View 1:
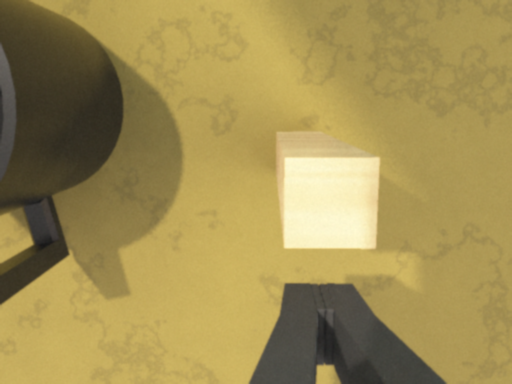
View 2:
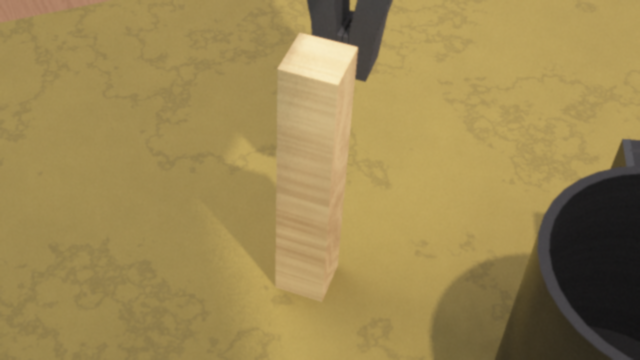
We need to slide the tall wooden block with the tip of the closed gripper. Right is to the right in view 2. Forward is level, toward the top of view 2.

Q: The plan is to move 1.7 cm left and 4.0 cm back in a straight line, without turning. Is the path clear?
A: No
